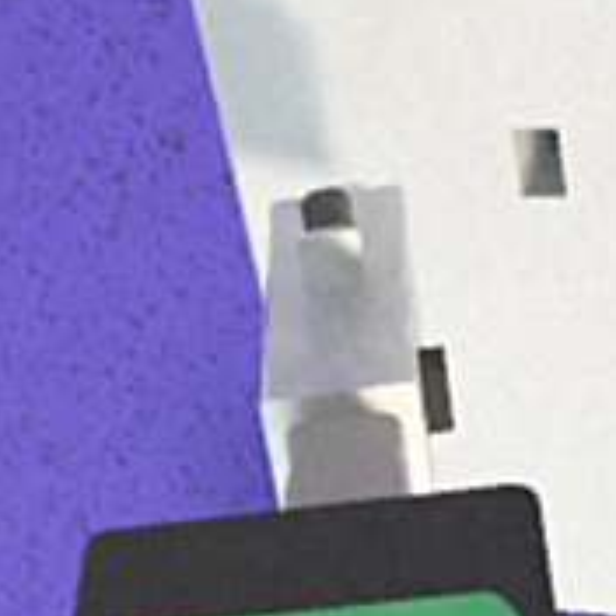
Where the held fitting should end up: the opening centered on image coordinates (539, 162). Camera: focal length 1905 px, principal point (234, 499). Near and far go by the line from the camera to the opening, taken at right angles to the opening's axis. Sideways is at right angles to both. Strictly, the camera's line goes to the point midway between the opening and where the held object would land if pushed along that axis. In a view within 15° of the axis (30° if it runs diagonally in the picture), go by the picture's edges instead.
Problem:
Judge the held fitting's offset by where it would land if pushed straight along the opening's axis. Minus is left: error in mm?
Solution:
-7.7 mm

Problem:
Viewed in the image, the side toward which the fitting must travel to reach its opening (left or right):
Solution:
Right

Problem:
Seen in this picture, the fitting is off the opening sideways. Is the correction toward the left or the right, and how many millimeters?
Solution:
Toward the right, 7.7 mm

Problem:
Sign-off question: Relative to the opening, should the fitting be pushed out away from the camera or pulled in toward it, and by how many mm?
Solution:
In toward the camera, 7.5 mm

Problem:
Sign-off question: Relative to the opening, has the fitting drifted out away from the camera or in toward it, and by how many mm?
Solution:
Out away from the camera, 7.5 mm

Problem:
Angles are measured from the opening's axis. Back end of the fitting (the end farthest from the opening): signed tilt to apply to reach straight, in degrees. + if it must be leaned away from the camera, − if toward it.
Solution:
10.7°

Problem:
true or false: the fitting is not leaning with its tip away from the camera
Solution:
false

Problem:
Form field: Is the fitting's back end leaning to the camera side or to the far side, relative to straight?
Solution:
The back end leans 10.7° to the camera side.

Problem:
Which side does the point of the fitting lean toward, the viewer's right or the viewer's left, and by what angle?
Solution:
The viewer's left, 18.5°

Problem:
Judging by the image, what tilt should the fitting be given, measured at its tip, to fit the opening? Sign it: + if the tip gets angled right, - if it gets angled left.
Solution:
18.5°
